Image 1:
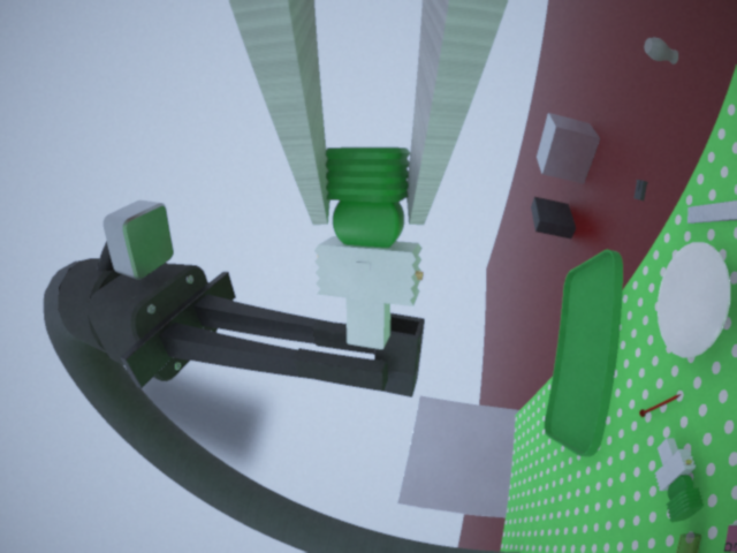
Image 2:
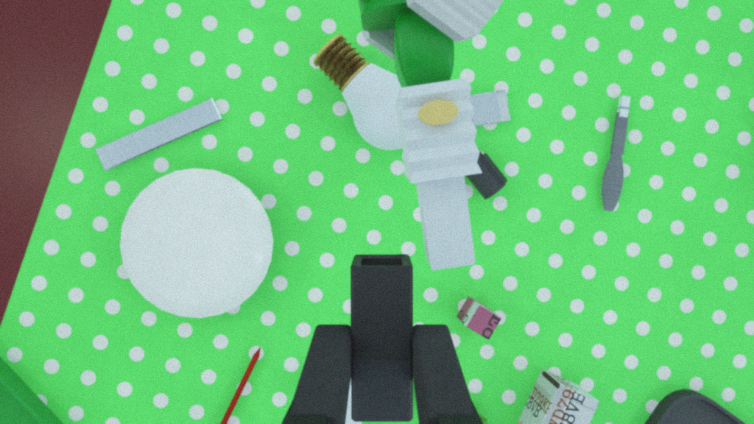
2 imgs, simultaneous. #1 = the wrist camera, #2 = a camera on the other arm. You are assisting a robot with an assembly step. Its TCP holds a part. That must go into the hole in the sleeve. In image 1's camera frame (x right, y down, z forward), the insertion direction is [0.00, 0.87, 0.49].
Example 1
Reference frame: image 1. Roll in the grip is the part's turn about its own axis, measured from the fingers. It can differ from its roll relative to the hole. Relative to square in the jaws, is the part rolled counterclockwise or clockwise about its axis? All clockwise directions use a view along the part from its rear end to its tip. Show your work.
Across its tip, its midline runs from [352, 337] to [385, 343]
Square in the fingers, that would run from [351, 340] to [386, 340]
So it's rolled about 17° clockwise
So: Clockwise
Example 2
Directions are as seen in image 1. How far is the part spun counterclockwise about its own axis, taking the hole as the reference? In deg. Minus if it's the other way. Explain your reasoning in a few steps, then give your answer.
Across its tip, its midline runs from [352, 337] to [385, 343]
Matched to the hole, that would run from [352, 337] to [385, 343]
So it's rolled about 0°
So: 0
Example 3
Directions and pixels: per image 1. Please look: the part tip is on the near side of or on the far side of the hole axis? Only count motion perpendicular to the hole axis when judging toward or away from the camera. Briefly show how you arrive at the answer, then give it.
Image 1: tip at [368, 340], hole at [400, 323]
Image 2: tip at [449, 261], hole at [381, 259]
Let g be the gap along the axis, d the offset away from image 1's camera, and s the offset to the right in image 1
s ≈ -12.0 mm
In image 1 it looks -7.0 mm out along the axis: 0.8 g + 0.6 d + 0.03 s = -7.0
In image 2 it looks 14.8 mm across the axis (right is positive): -0.97 d - 0.23 s = 14.8
Solving: g = 1.0 mm, d = -12.4 mm
So: Near side
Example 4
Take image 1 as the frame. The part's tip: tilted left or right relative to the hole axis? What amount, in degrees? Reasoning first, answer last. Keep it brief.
Tip at [368, 340]
50 mm back along its center line: [368, 204]
If it were straight, that would be at [368, 209]
The difference has a component of 1.4 px left
At about 3.23 px/mm, that's 1.4 / 3.23 = 0.4 mm
Its rear end leans asin(0.4 / 50) = 0° that way
So: 0°
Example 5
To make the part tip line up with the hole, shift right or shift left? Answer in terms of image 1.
Right
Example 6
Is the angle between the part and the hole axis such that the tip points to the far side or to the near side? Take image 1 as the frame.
Near side
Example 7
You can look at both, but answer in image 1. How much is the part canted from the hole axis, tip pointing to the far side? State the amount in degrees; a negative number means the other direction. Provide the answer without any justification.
-9
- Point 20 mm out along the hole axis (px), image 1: [403, 280]
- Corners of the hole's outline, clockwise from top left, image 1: [386, 314], [419, 319], [415, 334], [380, 327]
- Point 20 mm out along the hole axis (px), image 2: [381, 173]
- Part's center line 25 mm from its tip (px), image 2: [434, 146]
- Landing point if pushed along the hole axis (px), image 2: [449, 265]
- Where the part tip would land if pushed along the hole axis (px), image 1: [368, 342]
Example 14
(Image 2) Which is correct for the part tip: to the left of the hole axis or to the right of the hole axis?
Right
